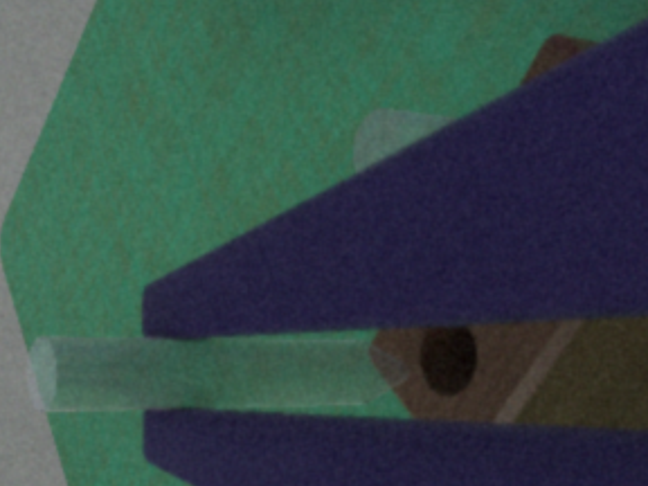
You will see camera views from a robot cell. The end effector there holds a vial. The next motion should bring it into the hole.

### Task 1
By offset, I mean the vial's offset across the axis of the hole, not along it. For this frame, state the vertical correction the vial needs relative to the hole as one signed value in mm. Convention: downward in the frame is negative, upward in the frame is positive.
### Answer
+2 mm
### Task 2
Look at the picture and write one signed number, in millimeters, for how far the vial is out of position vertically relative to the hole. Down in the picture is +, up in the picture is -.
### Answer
+2 mm
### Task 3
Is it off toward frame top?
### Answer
No
